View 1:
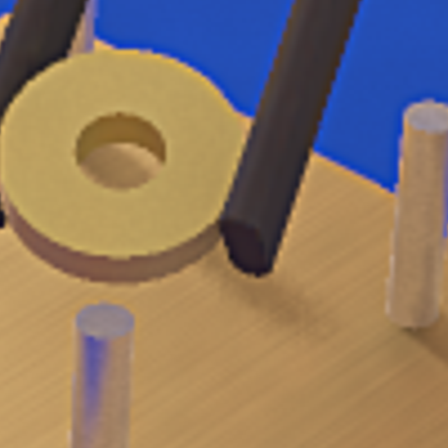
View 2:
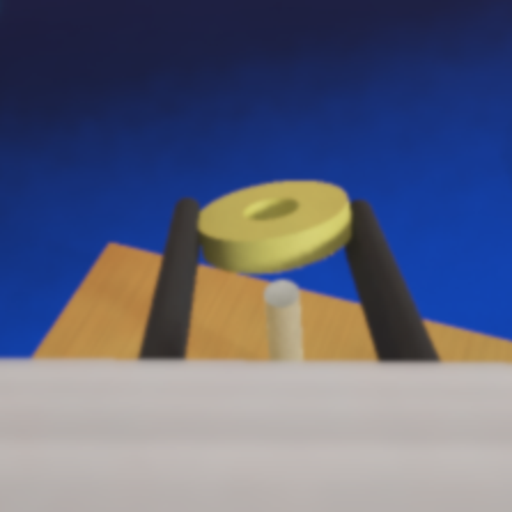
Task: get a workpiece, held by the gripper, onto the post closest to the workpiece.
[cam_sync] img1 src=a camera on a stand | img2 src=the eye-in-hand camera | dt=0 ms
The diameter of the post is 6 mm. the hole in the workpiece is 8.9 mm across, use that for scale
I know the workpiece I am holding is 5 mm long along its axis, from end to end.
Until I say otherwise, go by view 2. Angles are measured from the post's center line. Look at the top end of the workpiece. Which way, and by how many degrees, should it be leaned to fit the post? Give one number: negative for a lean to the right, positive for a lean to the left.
-5.5°

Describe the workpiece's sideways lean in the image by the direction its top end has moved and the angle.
Left, 5.5°

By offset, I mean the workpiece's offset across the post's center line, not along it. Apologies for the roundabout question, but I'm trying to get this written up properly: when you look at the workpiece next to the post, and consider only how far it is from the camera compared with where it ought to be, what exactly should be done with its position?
Move it farther from the camera

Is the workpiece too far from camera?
No

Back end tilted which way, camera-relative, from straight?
Away from the camera.

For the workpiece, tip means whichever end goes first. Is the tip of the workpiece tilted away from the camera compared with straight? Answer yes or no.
no
